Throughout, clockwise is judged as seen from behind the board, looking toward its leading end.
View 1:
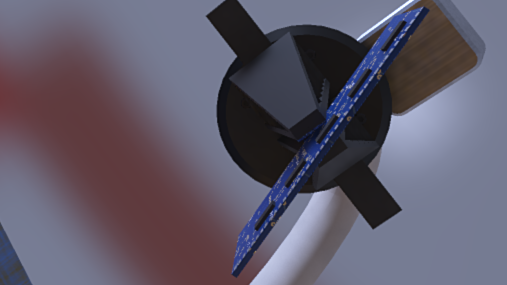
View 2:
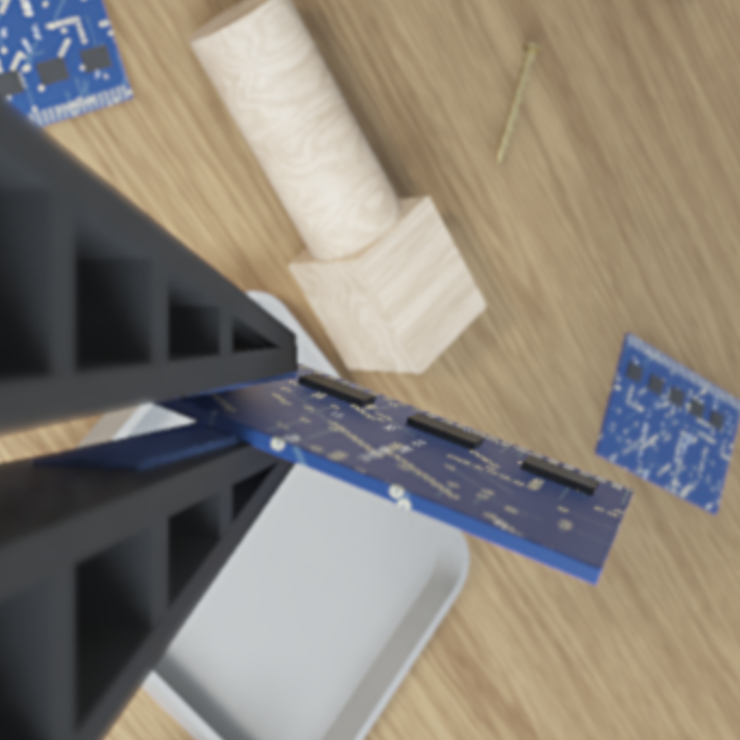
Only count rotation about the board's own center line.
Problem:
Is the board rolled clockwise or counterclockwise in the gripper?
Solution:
clockwise
